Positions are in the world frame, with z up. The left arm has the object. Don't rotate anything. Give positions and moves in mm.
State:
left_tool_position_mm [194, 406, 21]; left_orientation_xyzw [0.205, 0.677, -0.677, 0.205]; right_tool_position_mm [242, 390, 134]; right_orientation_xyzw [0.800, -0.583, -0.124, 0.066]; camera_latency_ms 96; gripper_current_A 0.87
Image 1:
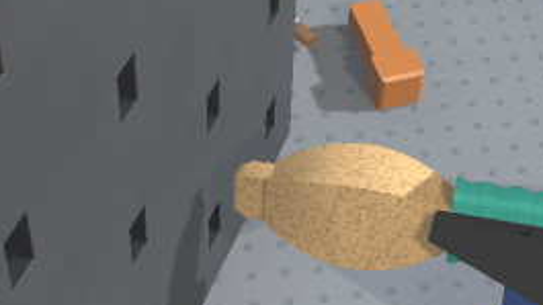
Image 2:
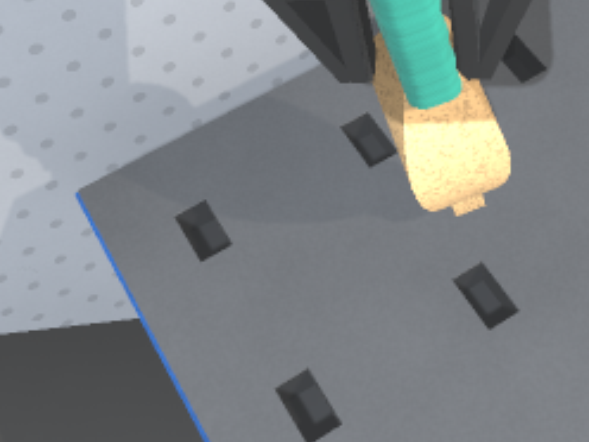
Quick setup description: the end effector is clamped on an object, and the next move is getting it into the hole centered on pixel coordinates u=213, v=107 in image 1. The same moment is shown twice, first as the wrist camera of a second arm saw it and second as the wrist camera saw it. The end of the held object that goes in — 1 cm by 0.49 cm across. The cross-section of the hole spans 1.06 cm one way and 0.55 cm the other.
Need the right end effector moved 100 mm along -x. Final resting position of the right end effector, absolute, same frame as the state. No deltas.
[142, 390, 134]
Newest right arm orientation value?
[0.800, -0.583, -0.124, 0.066]
